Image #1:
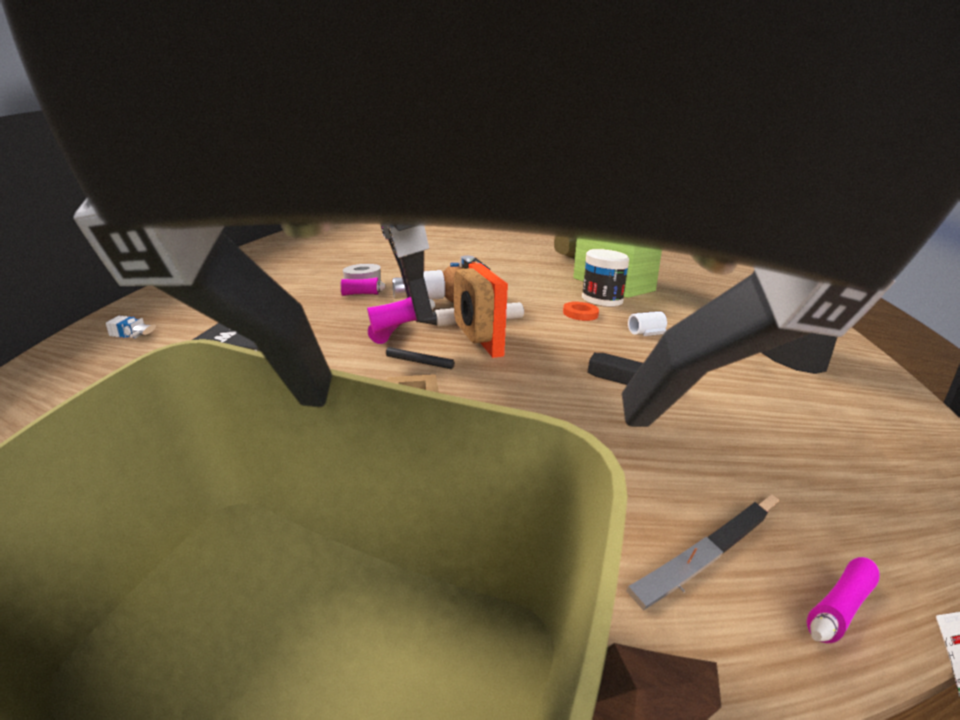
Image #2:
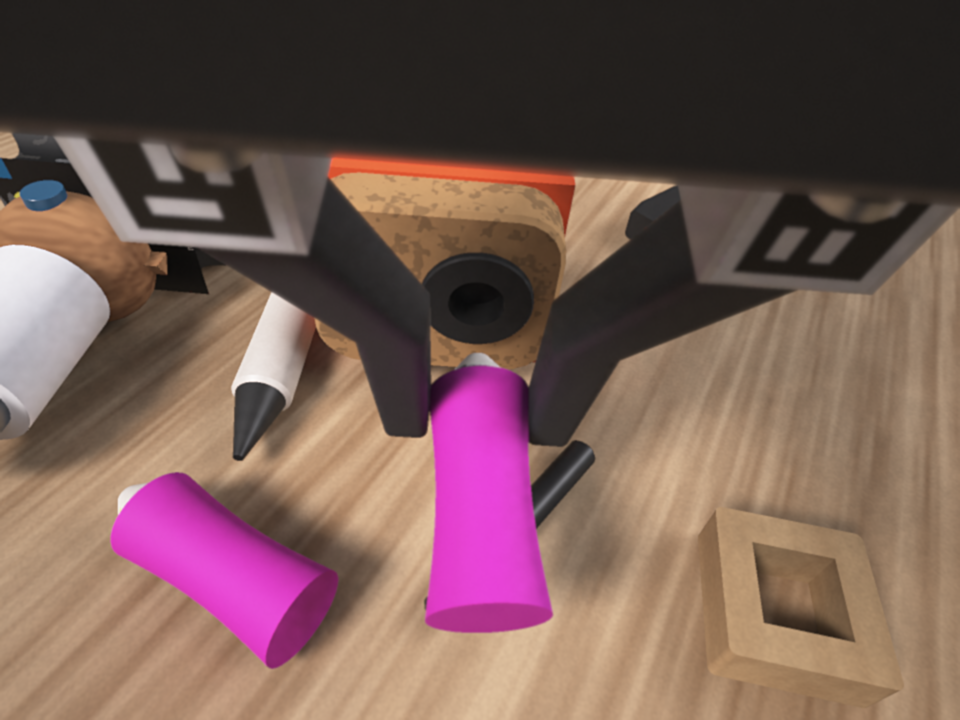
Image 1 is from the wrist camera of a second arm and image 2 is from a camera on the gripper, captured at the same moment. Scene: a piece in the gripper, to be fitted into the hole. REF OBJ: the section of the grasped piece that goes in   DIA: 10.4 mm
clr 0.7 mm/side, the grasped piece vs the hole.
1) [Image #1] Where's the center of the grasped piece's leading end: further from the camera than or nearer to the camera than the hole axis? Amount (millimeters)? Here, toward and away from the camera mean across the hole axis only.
Nearer, 2 mm
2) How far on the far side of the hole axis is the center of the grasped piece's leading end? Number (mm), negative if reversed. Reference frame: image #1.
-2
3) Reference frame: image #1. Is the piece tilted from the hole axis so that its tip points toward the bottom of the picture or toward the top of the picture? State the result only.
Up
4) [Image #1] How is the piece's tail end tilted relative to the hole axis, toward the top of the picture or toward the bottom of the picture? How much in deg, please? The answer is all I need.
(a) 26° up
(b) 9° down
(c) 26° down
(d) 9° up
b
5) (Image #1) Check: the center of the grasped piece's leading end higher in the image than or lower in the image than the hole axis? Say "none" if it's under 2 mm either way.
Higher
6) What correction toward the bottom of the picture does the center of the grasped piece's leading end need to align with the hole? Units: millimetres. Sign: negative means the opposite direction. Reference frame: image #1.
5
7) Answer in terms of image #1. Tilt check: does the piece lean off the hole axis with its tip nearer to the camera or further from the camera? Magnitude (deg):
Further, 1°
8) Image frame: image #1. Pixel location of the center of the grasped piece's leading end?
(433, 303)
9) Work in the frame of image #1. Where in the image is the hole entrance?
(465, 308)
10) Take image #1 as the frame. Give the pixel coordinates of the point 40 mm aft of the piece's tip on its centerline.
(374, 319)
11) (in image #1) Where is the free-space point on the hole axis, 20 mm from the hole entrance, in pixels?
(436, 311)
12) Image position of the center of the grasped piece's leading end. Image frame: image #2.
(476, 360)
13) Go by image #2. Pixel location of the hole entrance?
(476, 304)
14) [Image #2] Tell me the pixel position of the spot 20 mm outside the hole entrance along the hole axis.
(473, 376)
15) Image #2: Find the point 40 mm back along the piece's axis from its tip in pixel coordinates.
(488, 599)
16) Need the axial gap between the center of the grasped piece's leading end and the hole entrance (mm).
21 mm
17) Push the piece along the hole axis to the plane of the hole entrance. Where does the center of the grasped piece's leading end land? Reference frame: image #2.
(479, 282)
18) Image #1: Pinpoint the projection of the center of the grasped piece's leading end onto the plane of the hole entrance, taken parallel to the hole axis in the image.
(465, 300)
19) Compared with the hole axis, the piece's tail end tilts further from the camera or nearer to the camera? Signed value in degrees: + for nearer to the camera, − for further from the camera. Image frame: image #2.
-8
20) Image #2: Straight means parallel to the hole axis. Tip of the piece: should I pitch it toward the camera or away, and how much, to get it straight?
Away, 8°
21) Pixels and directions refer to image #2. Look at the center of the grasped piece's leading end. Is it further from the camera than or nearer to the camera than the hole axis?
Nearer
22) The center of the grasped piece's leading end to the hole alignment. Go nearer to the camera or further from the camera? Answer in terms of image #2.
Further
